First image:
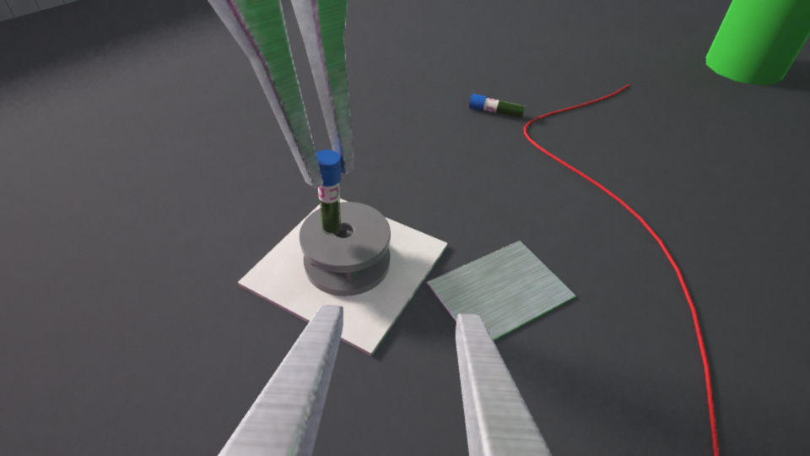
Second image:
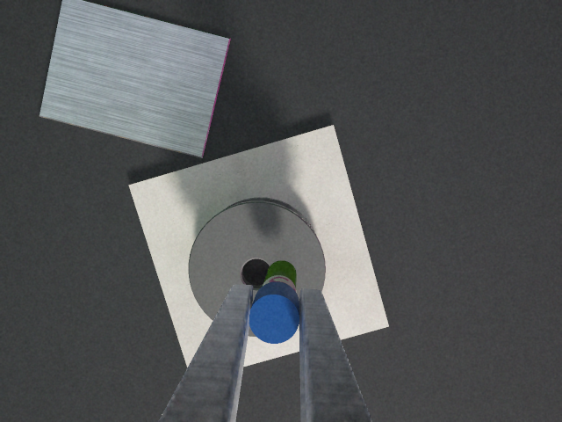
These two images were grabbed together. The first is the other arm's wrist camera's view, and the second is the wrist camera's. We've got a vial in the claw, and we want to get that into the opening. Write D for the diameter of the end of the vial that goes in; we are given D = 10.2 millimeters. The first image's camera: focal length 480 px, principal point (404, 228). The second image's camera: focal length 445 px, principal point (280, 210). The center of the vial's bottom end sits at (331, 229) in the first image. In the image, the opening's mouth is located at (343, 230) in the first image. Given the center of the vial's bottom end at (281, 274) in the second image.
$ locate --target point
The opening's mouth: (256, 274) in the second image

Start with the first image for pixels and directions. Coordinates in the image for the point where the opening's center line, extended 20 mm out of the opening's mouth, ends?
(341, 203)
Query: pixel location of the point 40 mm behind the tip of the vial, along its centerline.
(327, 166)
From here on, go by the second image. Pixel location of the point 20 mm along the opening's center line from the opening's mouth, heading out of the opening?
(252, 289)
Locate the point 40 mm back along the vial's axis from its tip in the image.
(275, 312)
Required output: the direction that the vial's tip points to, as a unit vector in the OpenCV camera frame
[0.04, -0.10, 0.99]
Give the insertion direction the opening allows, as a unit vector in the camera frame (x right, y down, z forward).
[0.01, -0.10, 1.00]
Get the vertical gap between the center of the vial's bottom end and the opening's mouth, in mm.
8.7 mm
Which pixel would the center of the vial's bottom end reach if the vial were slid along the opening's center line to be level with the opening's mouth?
(282, 268)
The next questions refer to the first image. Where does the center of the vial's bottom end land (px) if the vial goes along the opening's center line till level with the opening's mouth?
(332, 240)
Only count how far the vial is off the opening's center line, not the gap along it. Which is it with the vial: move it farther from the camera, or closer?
Move it farther from the camera, 6.9 mm.
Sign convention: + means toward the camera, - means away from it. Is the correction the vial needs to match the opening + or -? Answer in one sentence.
The correction is -.
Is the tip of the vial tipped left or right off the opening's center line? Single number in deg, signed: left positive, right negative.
+2
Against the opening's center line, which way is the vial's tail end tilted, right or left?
Right
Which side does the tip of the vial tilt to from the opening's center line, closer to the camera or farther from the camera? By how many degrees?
Closer, 1°
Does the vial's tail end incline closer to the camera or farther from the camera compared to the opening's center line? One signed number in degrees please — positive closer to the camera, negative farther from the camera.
-1
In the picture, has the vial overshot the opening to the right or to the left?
It has overshot to the left.
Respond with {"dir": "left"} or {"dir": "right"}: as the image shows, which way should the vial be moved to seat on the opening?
{"dir": "right"}
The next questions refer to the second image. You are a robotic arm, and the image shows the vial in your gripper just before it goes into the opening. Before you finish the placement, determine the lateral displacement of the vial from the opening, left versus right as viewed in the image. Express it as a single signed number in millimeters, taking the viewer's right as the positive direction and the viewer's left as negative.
+9.2 mm
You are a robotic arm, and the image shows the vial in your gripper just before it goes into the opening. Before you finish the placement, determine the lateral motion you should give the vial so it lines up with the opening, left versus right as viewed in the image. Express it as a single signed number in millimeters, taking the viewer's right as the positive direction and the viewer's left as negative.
-9.2 mm
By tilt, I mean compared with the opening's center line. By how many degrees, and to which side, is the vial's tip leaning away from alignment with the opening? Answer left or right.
2 degrees, right
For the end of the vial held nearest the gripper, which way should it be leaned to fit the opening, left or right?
right
